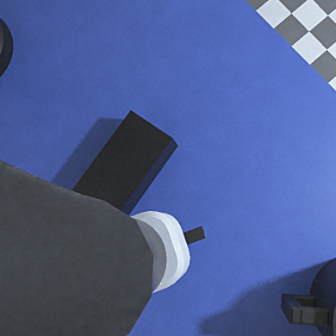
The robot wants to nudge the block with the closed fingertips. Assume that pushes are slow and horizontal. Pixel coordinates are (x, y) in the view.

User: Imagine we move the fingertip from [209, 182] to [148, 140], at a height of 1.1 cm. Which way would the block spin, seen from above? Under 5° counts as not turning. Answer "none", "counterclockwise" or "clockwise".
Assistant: counterclockwise
